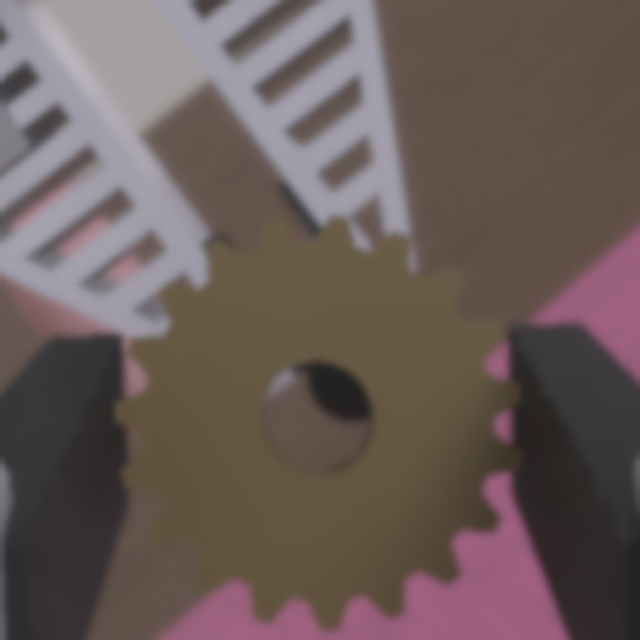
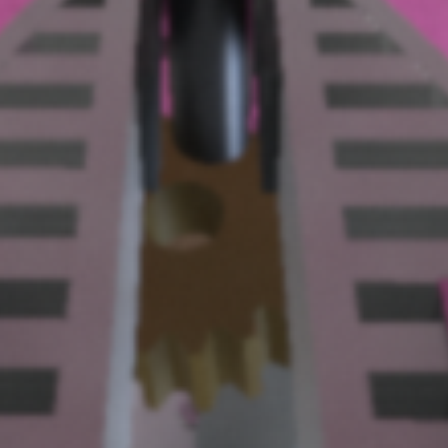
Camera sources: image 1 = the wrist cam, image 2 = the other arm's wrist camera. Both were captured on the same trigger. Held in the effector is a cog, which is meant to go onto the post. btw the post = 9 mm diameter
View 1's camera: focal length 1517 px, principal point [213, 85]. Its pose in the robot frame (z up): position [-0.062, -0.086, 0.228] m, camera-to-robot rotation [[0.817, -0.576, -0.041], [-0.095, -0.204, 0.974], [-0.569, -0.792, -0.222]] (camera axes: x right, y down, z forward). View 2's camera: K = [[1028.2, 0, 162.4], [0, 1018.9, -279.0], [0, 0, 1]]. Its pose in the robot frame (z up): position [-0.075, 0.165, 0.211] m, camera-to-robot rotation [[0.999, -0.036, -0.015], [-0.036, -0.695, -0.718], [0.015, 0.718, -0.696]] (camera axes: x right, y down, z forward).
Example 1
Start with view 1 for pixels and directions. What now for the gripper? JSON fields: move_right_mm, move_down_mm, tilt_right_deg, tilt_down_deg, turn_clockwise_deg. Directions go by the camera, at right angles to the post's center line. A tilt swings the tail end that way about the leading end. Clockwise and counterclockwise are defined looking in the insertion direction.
{"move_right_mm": 3.5, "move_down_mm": -0.9, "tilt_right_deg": 1, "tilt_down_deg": 8, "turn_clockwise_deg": 0}

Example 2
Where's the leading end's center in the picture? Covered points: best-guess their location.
[317, 412]

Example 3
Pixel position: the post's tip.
[352, 376]

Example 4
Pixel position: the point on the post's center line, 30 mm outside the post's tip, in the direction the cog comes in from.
[363, 443]

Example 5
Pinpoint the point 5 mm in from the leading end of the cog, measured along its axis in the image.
[317, 415]

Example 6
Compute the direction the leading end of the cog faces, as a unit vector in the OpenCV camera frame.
[0.07, 0.15, 0.99]

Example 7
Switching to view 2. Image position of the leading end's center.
[183, 213]

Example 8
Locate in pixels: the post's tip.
[210, 129]

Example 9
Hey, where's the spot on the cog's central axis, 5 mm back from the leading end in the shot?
[188, 244]

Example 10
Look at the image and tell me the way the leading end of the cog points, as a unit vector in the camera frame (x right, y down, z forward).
[-0.11, -0.91, -0.40]

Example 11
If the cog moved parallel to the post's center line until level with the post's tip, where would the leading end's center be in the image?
[180, 139]

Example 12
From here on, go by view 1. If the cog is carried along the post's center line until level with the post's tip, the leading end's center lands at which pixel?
[316, 385]

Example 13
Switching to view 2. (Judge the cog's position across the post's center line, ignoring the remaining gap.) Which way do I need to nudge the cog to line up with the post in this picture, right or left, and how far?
Right, 3.4 mm

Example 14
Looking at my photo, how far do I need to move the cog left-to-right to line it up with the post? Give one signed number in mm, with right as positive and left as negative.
+3.4 mm
